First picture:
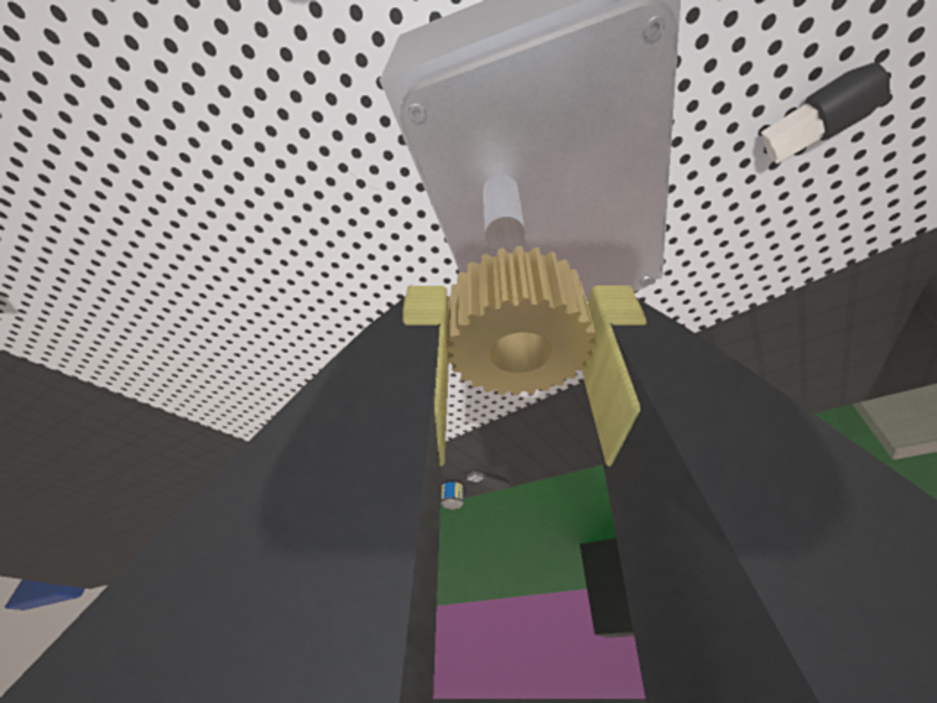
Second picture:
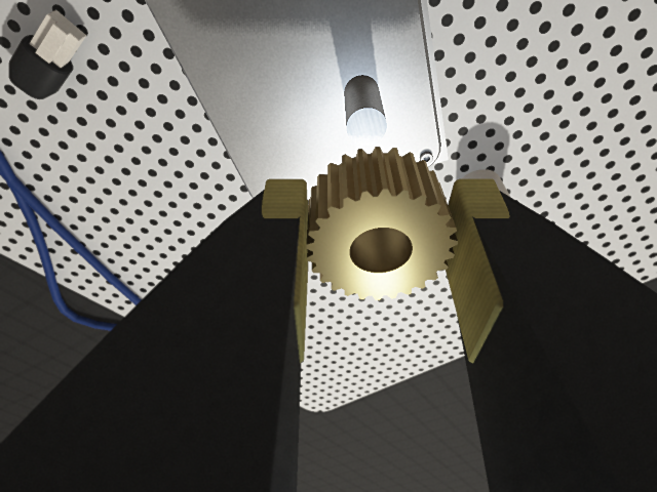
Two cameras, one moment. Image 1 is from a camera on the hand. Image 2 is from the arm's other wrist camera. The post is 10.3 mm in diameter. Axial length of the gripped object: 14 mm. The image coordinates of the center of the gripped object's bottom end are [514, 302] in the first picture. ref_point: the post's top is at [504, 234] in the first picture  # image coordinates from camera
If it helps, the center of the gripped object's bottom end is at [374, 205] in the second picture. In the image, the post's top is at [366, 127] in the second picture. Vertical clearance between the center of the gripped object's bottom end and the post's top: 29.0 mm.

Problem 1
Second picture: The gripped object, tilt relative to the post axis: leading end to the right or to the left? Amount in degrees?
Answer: 0 degrees
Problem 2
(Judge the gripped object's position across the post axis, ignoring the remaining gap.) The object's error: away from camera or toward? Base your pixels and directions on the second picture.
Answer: Away from the camera.
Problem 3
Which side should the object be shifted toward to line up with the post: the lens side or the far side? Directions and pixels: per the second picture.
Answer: the lens side
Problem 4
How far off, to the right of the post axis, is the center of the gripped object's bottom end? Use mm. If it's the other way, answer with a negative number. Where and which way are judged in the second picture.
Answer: -0.7
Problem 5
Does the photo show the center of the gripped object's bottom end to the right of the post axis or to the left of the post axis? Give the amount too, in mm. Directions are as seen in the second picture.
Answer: Left, 0.7 mm
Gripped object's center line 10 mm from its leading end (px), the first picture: [518, 338]
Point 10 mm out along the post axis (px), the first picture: [507, 258]
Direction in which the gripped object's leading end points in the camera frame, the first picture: [0.00, -0.76, 0.65]
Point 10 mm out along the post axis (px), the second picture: [369, 146]
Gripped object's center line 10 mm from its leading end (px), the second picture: [378, 237]
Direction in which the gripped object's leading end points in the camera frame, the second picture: [0.00, -0.68, 0.74]
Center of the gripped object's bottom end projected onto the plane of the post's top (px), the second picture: [365, 138]
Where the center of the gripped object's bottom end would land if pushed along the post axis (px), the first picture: [506, 224]
